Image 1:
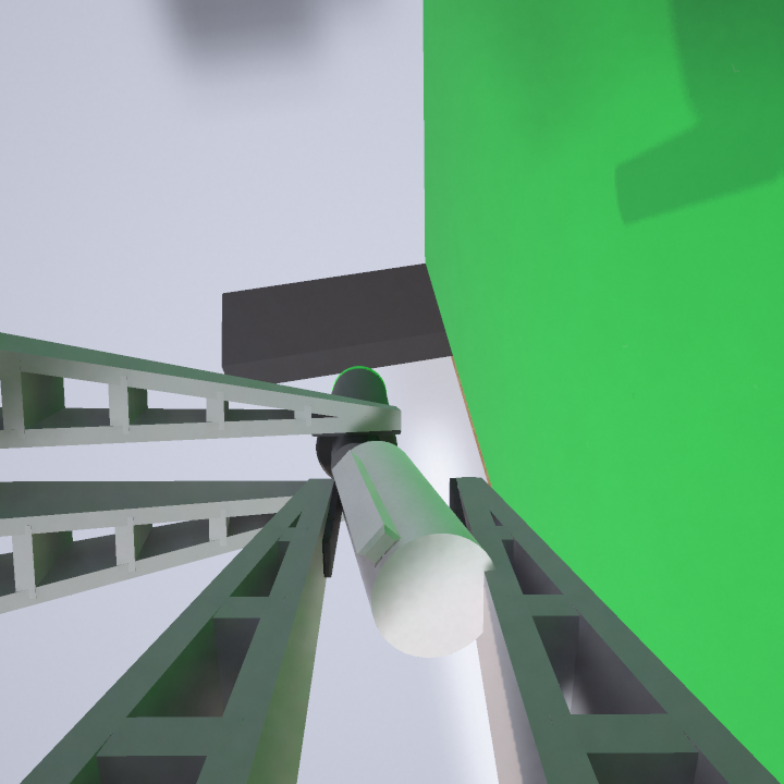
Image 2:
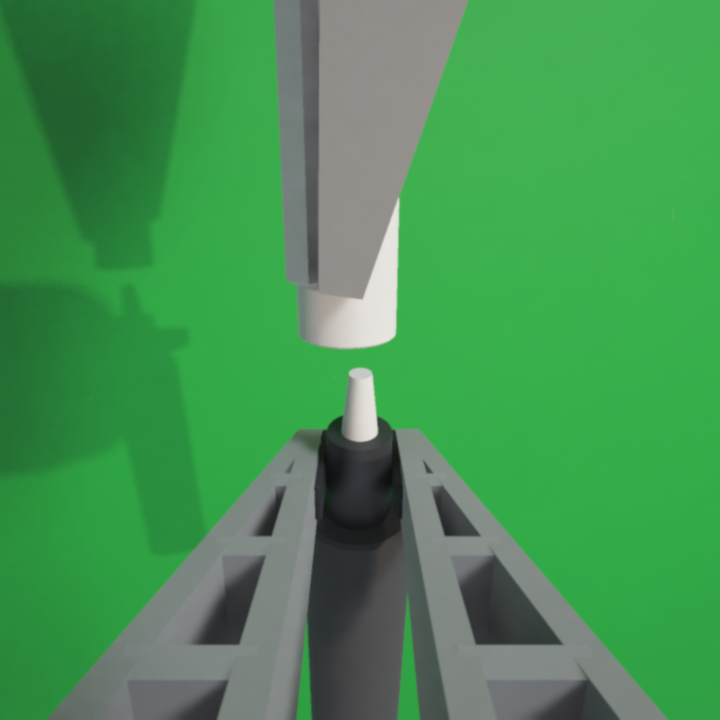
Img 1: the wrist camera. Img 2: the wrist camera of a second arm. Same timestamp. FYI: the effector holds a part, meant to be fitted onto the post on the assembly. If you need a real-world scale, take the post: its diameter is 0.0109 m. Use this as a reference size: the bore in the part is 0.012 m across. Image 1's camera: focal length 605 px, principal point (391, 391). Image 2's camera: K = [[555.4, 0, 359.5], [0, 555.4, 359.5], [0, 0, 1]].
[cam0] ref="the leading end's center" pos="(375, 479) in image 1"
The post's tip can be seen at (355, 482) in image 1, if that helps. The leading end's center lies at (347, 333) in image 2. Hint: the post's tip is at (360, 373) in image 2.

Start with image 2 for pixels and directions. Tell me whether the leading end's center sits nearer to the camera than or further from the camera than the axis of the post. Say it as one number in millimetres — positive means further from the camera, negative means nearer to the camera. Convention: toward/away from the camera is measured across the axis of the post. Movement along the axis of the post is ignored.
4
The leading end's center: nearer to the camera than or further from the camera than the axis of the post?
further
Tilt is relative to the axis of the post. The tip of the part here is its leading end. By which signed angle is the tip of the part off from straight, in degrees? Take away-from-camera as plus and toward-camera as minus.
-8°
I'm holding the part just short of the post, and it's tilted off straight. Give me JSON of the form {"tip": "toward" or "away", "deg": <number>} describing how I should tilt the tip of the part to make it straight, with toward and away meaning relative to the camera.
{"tip": "away", "deg": 8}
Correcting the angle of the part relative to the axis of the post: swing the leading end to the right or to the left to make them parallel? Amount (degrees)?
left, 1 degree
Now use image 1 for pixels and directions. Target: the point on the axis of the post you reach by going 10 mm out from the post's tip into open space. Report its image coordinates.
(354, 501)
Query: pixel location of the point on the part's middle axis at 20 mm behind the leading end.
(396, 520)
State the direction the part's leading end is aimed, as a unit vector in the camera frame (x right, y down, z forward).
[-0.18, -0.15, 0.97]
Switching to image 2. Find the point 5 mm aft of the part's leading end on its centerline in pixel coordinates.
(346, 299)
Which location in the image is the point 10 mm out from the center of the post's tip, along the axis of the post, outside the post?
(361, 307)
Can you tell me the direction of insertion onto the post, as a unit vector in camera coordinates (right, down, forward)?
[-0.01, 0.89, 0.46]
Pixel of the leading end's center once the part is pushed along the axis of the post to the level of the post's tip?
(346, 361)
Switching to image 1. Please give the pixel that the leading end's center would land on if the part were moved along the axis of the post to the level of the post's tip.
(374, 471)
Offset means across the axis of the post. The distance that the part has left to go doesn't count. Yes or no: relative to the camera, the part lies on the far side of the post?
No
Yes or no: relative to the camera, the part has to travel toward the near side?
No
